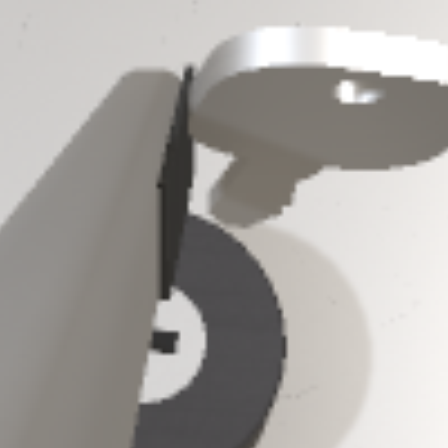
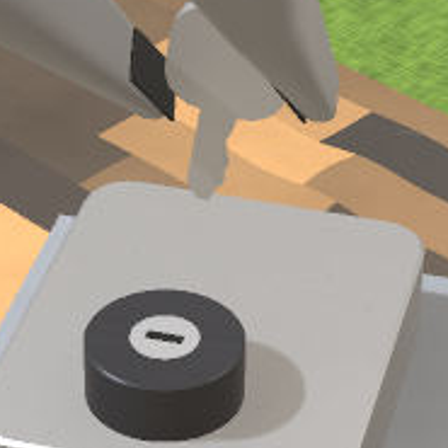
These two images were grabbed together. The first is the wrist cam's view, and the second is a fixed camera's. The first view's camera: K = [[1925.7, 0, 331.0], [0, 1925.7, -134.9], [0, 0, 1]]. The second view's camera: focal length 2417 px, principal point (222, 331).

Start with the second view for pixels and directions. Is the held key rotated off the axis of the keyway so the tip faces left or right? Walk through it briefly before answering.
Tip at (203, 195)
30 mm back along its center line: (231, 56)
If it were straight, that would be at (204, 45)
The difference has a component of 26.4 px right
At about 6.14 px/mm, that's 26.4 / 6.14 = 4.3 mm
Its top leans asin(4.3 / 30) = 8° that way, so its tip points left
Answer: Left
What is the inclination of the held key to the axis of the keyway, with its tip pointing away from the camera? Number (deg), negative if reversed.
5
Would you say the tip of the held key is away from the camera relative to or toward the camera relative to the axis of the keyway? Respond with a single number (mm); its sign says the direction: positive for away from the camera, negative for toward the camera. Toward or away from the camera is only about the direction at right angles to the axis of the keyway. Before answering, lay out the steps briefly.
The second view: tip at (203, 195), keyway at (164, 337)
The first view: tip at (236, 216), keyway at (143, 340)
Let g be the gap along the axis, d the offset away from the second view's camera, and s the offset to the right in the second view
s ≈ 6.8 mm
In the second view it looks 24.1 mm out along the axis: 0.78 g + 0.62 d - 0.01 s = 24.1
In the first view it looks 11.7 mm out along the axis: 0.3 g + 0.9 d + 0.33 s = 11.7
Solving: g = 30.8 mm, d = 0.2 mm
Answer: 0.2
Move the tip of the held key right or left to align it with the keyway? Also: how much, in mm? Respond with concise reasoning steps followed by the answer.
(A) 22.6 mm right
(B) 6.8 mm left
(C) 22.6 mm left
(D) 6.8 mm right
Tip at (203, 195), keyway at (164, 337)
Gap along the axis ≈ 30.5 mm
Pushed straight in, it lands at (202, 335)
Its miss has a component of 37.9 px right
Scale that way ≈ 5.6 px/mm
Offset = 37.9 / 5.6 = 6.8 mm
Answer: B
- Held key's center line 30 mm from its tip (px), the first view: (335, 99)
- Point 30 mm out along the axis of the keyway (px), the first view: (161, 236)
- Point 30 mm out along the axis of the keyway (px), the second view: (164, 199)
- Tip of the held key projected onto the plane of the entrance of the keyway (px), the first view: (208, 323)
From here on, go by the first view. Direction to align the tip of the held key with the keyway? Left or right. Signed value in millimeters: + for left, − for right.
6.0
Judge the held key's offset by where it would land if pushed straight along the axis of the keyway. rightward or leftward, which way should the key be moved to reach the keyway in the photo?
leftward
